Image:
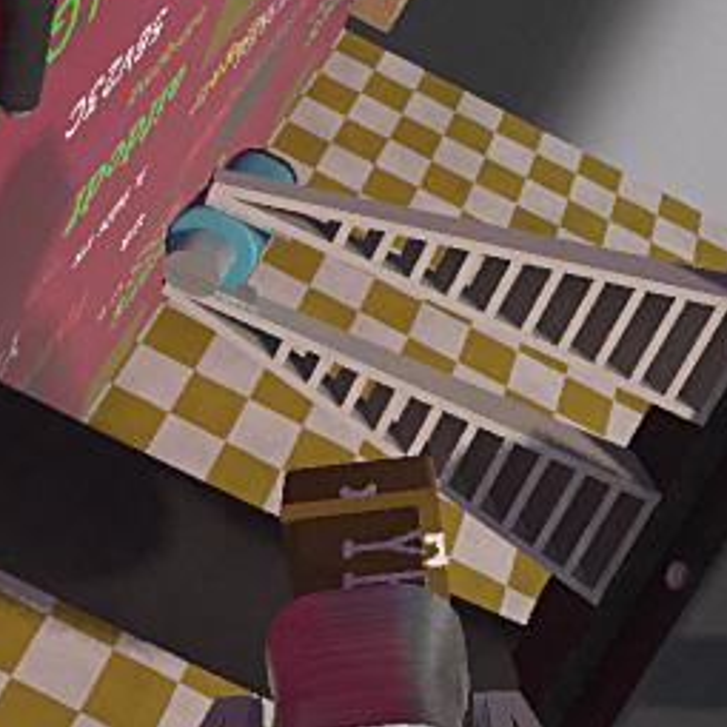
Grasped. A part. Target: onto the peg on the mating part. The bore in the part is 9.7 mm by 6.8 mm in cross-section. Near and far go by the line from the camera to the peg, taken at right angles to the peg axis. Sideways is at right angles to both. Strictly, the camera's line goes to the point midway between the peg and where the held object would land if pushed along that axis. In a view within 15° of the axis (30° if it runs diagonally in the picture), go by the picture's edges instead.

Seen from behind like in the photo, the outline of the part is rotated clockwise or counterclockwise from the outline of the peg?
counterclockwise

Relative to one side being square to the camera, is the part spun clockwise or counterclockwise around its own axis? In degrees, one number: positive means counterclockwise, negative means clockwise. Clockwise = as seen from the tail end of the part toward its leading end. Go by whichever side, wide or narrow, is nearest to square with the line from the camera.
6.1

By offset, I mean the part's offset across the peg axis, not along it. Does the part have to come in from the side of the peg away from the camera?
Yes

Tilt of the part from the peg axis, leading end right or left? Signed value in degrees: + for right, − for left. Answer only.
-4.3

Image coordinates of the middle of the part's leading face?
[365, 518]

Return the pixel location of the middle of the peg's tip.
[191, 274]

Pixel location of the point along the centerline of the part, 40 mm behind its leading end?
[368, 715]

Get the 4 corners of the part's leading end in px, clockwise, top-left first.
[282, 469], [432, 452], [445, 566], [299, 582]

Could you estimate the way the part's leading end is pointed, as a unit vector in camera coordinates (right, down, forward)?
[-0.01, -0.25, 0.97]

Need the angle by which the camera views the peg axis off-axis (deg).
17.9 degrees

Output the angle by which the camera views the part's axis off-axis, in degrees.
26.5 degrees

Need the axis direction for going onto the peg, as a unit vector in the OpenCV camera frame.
[0.06, -0.21, 0.98]

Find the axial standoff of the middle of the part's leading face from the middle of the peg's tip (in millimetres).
50 mm

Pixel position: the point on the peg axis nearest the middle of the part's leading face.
[113, 376]

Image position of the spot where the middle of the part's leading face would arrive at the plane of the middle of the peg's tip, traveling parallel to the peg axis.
[383, 384]

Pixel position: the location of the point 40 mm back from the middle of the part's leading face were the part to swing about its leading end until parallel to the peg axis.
[339, 702]
